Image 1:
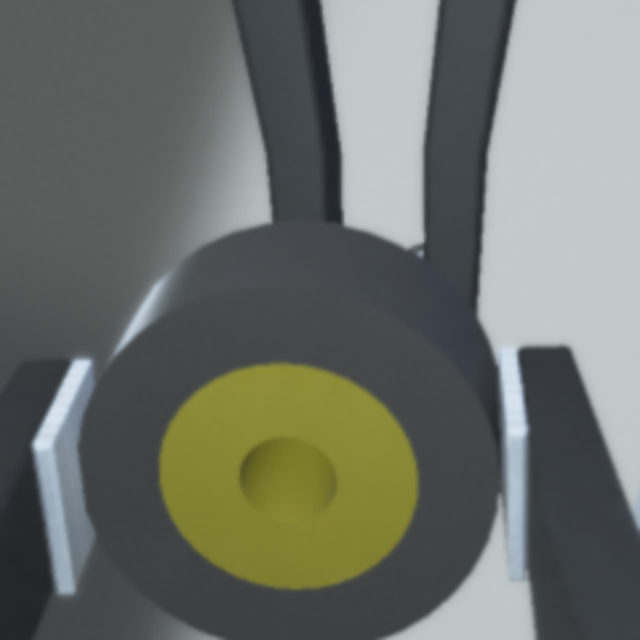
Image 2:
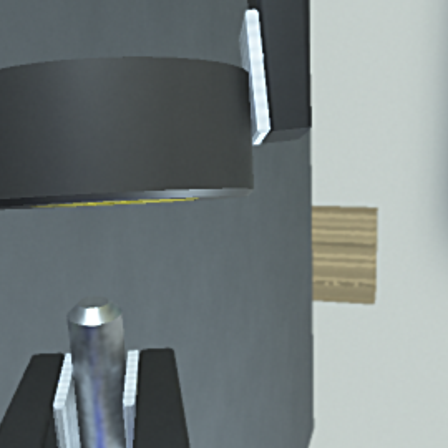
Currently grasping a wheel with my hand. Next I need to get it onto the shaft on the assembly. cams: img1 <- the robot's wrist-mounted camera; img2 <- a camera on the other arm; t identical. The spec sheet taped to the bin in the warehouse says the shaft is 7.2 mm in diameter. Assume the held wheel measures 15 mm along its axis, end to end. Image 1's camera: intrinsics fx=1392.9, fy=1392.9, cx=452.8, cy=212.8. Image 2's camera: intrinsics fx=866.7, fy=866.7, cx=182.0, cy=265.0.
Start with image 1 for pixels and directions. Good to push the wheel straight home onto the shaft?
Not yet. Swing the wheel's rear end 18 degrees up in the image, pivoting on its leading end. Move the wheel 4 mm right and 1 mm up in the image. Then push it straight on.
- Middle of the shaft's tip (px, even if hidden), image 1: [367, 358]
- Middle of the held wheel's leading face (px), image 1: [312, 393]
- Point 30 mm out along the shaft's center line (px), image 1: [326, 414]
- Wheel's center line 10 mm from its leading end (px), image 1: [296, 449]
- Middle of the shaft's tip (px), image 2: [93, 302]
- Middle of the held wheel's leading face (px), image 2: [114, 203]
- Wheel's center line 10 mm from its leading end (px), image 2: [110, 123]
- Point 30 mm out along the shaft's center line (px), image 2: [71, 68]
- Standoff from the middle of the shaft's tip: 13 mm
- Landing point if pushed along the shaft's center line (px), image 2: [122, 296]
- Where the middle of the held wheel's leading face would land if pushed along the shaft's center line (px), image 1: [331, 371]
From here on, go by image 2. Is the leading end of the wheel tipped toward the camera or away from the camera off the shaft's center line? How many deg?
Toward, 18 degrees
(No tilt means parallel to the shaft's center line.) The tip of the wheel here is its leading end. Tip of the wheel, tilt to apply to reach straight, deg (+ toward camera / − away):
-18°
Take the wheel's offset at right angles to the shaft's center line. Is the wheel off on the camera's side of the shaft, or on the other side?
the other side
